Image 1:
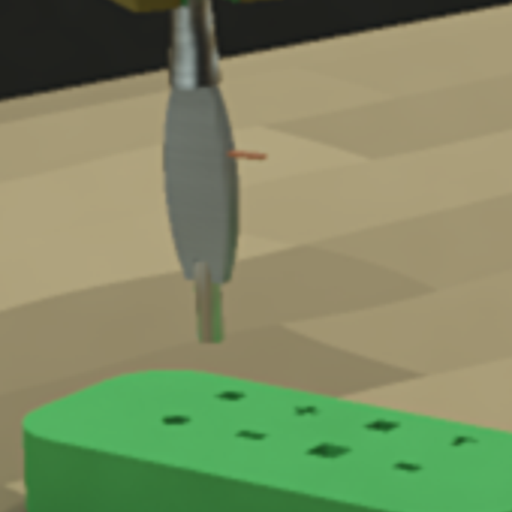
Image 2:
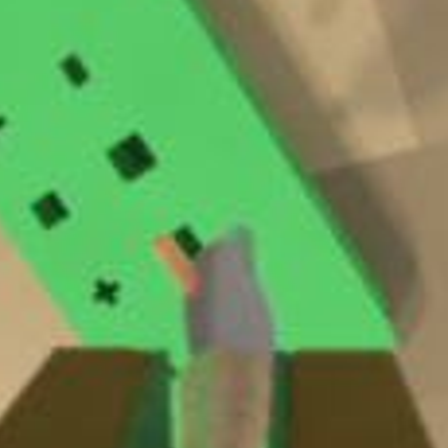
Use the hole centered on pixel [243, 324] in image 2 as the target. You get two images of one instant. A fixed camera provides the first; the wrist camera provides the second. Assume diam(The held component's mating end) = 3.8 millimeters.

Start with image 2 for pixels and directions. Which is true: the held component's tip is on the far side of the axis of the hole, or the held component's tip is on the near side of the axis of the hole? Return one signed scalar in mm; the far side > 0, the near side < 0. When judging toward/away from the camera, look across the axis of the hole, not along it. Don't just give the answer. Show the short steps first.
Image 2: tip at (239, 240), hole at (243, 324)
Image 1: tip at (211, 340), hole at (175, 419)
Let g be the gap along the axis, d the offset away from image 2's camera, and s the offset to the right in image 2
s ≈ -2.2 mm
In image 2 it looks -9.4 mm out along the axis: 0.38 g + 0.93 d + 0.02 s = -9.4
In image 1 it looks 11.0 mm out along the axis: 0.95 g + 0.3 d - 0.06 s = 11.0
Solving: g = 16.8 mm, d = -16.9 mm
Answer: -16.9

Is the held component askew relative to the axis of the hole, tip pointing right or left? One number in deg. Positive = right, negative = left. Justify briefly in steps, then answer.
Tip at (239, 240)
30 mm back along its center line: (229, 352)
If it were straight, that would be at (217, 344)
The difference has a component of 12.4 px right
At about 11.94 px/mm, that's 12.4 / 11.94 = 1.0 mm
Its tail end leans asin(1.0 / 30) = 2° that way, so its tip points left
Answer: -2
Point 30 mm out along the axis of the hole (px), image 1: (170, 219)
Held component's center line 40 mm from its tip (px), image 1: (193, 61)
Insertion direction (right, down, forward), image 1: [0.00, 0.96, 0.29]
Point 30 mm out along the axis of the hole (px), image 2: (227, 429)
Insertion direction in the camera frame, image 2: [0.00, -0.25, 0.97]
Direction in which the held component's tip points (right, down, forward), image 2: [-0.03, -0.27, 0.96]
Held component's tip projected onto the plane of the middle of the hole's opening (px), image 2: (247, 202)
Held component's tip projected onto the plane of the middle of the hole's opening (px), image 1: (214, 454)

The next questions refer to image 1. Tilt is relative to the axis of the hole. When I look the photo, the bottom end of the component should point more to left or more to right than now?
left

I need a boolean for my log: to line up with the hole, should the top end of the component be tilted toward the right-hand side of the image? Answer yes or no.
yes

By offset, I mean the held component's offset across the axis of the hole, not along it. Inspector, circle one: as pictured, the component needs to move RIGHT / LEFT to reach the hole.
Left

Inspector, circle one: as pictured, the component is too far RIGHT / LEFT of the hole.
Right

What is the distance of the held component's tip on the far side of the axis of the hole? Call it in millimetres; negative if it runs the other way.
-16.2

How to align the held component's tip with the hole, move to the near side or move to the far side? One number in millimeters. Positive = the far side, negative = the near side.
16.2
